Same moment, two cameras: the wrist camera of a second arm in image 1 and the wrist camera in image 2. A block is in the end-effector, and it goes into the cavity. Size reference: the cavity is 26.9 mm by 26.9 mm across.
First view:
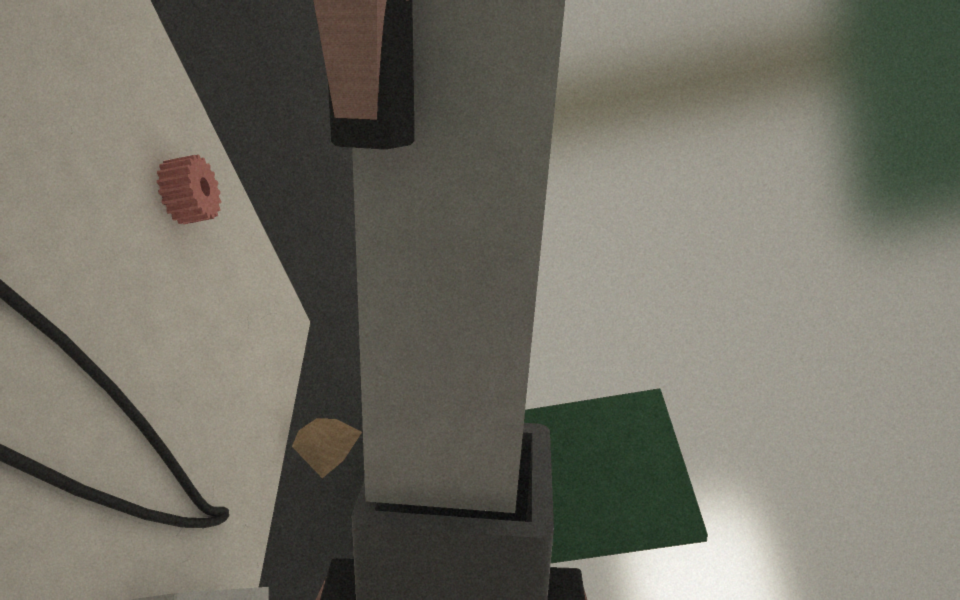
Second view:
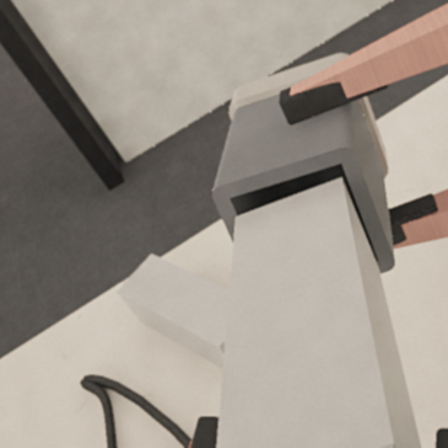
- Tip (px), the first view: [447, 460]
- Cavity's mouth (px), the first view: [460, 468]
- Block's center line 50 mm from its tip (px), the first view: [456, 207]
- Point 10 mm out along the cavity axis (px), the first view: [461, 422]
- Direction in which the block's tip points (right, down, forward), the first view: [-0.05, 0.89, 0.46]
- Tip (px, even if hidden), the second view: [308, 242]
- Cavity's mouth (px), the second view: [305, 229]
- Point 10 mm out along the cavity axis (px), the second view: [303, 254]
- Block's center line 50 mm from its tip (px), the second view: [321, 385]
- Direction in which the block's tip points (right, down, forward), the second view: [-0.07, -0.31, 0.95]
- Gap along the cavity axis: 1 mm
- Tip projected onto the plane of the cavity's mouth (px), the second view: [308, 239]
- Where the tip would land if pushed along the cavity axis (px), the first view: [447, 467]
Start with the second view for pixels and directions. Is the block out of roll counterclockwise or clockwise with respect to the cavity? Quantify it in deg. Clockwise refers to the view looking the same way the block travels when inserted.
Counterclockwise, 1 degree
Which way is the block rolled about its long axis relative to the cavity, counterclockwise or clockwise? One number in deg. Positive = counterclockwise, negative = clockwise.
1
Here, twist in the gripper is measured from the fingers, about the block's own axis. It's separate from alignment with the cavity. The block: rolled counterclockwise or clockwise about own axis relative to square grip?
Counterclockwise
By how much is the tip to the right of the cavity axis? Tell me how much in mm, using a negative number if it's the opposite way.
1
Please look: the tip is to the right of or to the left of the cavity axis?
Right
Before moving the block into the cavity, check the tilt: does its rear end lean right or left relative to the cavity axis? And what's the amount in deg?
Right, 4 degrees
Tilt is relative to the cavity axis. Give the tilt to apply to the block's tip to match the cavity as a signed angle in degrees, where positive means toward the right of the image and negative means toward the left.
+4°
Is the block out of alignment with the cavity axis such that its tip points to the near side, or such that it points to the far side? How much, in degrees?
Far side, 3 degrees
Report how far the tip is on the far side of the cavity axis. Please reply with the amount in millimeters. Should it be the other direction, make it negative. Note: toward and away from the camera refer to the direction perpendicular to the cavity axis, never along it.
2
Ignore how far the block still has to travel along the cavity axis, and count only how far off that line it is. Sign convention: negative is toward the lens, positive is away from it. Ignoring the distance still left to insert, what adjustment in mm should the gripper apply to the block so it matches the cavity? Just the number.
-2
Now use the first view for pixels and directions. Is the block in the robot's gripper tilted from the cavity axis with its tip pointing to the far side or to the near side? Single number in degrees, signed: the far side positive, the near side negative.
5
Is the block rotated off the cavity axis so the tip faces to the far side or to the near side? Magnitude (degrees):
Far side, 5 degrees
